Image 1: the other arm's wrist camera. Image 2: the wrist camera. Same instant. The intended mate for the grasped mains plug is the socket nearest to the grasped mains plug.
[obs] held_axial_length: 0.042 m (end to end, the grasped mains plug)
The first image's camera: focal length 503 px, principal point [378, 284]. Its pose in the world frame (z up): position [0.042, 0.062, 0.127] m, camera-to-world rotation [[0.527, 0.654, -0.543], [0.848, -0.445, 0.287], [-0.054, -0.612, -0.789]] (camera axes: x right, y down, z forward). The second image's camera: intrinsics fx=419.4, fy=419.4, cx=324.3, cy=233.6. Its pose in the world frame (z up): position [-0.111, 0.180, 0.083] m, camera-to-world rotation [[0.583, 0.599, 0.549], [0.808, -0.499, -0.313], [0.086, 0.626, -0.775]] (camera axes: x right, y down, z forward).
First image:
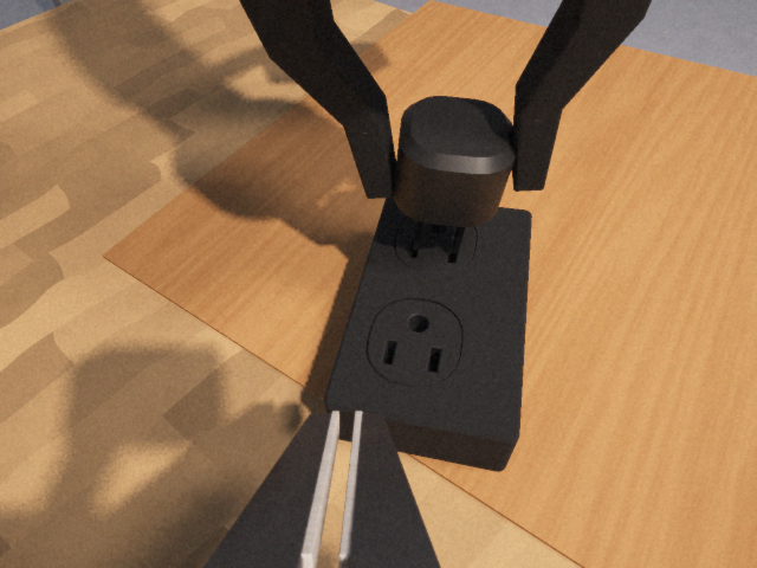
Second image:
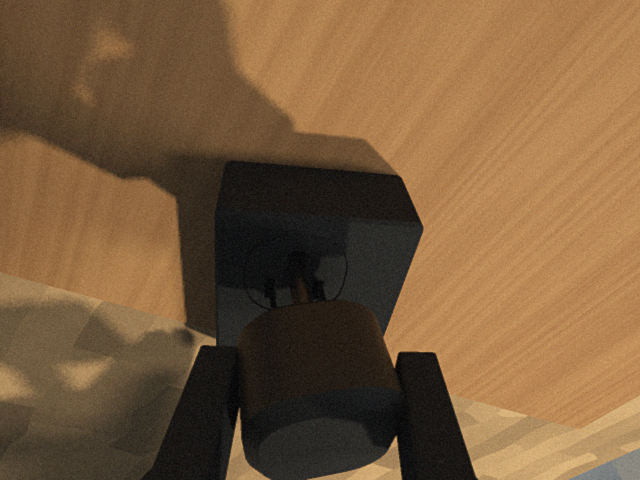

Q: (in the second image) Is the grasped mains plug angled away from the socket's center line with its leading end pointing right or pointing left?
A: left
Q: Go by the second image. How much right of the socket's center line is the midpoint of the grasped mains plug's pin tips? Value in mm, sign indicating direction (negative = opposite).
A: 0.0
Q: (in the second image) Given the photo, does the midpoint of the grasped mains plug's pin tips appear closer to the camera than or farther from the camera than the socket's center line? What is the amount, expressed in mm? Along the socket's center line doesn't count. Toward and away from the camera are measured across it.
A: closer, 0.1 mm
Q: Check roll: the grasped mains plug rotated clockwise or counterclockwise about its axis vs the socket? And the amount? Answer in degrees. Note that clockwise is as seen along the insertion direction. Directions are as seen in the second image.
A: counterclockwise, 7°
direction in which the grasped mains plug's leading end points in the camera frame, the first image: [-0.05, 0.59, 0.81]
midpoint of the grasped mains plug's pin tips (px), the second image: [296, 283]
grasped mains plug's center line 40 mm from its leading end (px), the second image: [326, 437]
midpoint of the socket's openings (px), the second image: [295, 276]
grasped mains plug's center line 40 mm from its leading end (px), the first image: [458, 132]
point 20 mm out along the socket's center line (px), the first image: [438, 194]
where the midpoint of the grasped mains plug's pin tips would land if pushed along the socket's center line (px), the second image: [295, 276]
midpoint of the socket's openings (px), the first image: [435, 239]
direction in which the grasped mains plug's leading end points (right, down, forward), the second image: [-0.19, -0.63, 0.75]
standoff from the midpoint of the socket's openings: 2.7 mm
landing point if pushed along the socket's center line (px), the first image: [435, 239]
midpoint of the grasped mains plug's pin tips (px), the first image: [436, 233]
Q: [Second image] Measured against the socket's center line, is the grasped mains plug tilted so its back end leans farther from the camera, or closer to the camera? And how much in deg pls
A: farther, 1°
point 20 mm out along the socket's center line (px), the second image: [298, 338]
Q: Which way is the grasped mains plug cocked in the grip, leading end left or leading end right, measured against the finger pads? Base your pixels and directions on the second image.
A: left
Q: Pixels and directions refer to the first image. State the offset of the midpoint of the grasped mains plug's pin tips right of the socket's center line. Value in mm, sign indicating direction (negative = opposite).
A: 0.0
